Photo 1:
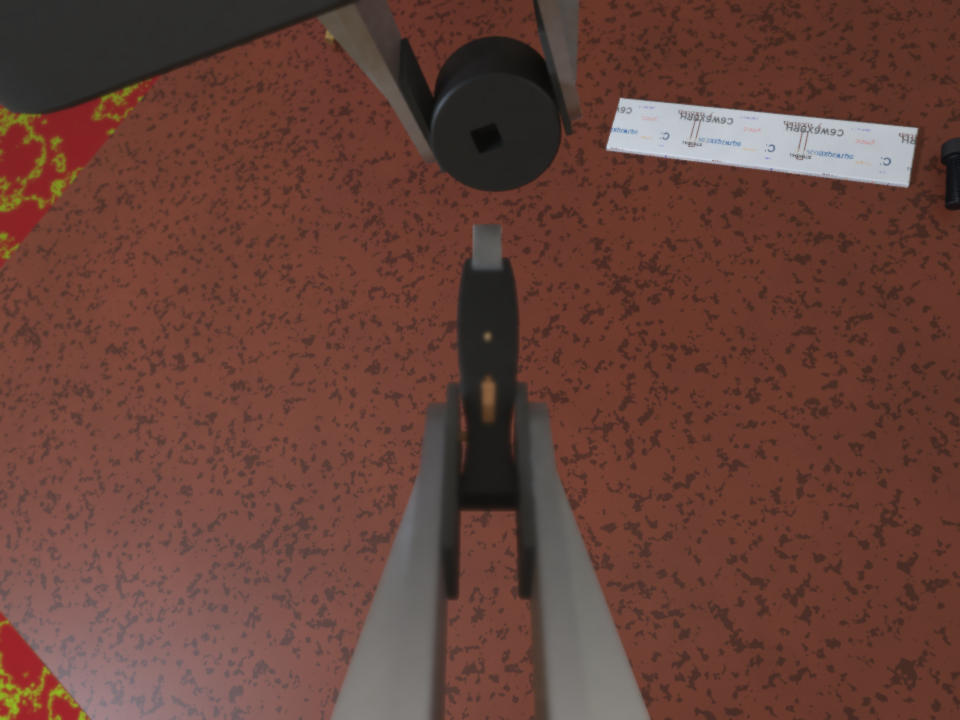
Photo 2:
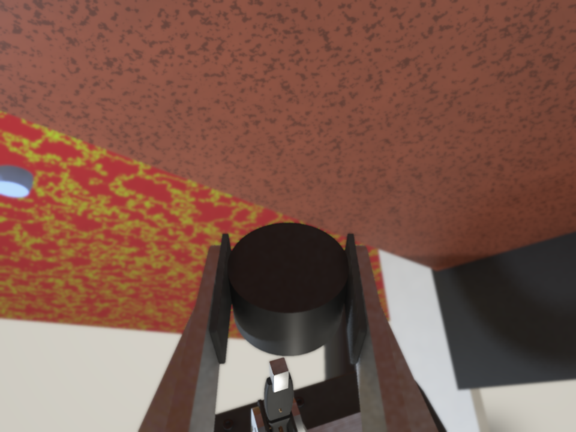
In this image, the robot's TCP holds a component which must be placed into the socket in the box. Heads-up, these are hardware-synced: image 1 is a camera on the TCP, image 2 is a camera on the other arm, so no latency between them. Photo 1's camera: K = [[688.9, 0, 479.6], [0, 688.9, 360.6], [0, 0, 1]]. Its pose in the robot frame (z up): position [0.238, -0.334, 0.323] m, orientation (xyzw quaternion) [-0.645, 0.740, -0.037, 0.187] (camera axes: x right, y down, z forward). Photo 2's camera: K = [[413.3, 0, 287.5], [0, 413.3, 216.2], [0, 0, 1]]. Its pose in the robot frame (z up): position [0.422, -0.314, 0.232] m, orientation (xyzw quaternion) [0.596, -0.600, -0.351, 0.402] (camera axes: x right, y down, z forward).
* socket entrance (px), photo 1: [487, 138]
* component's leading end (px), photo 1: [487, 234]
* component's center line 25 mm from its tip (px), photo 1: [488, 343]
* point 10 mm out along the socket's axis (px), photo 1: [487, 167]
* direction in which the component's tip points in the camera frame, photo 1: [0.00, -0.76, 0.64]
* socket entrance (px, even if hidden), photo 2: [280, 309]
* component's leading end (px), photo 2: [278, 365]
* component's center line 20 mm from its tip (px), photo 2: [278, 397]
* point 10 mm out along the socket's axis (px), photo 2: [280, 333]
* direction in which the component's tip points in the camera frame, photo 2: [0.02, -0.74, -0.68]
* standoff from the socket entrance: 28.3 mm
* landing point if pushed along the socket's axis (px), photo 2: [278, 305]
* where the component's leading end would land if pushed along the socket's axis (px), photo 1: [486, 145]
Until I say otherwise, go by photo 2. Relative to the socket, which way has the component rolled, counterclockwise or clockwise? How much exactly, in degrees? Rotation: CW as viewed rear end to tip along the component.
21° clockwise
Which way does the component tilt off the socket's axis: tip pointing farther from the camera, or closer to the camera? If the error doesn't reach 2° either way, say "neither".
neither
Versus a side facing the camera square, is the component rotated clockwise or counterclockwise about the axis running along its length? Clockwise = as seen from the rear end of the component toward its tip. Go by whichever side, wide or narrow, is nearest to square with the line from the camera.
clockwise
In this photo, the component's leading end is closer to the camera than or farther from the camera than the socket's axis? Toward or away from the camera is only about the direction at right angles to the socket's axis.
farther
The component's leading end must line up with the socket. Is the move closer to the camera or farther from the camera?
closer
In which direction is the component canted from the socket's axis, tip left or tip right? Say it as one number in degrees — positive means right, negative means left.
1
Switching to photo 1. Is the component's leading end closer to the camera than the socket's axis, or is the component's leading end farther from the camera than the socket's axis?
farther
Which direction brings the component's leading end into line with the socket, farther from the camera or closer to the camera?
closer
